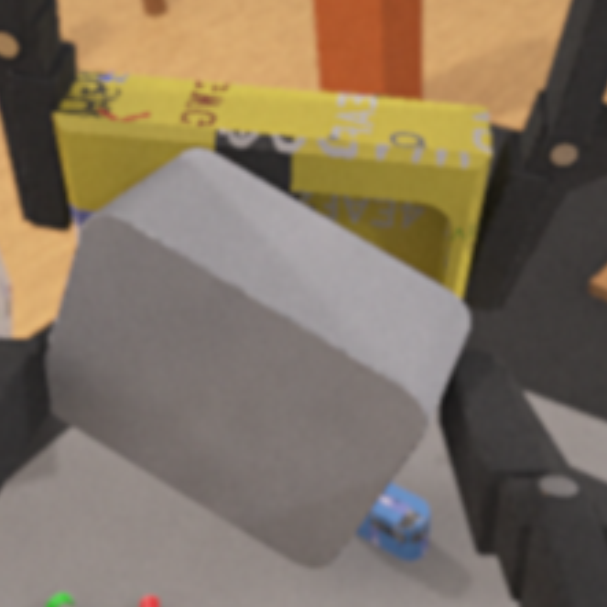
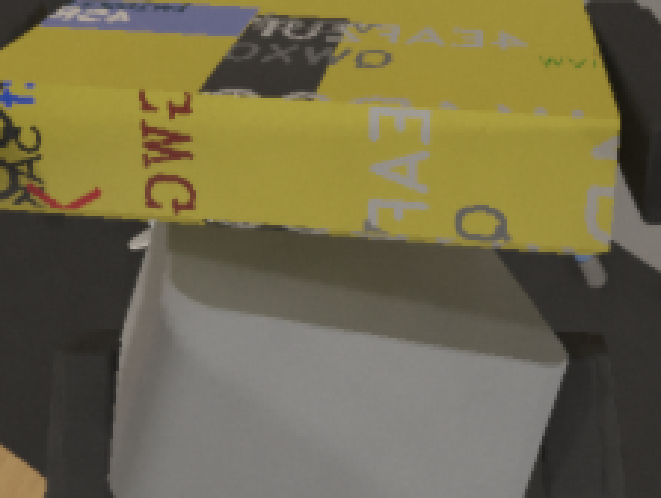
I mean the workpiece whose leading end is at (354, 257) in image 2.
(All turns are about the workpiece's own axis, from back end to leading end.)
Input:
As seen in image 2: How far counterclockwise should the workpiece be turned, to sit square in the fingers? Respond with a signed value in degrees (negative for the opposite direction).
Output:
-22
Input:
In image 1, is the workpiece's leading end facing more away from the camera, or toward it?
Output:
Away
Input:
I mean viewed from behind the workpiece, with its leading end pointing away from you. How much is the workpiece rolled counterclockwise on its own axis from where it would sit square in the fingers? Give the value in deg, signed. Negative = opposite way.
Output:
-22
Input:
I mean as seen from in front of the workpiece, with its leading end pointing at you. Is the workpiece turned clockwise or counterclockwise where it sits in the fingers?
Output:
Counterclockwise
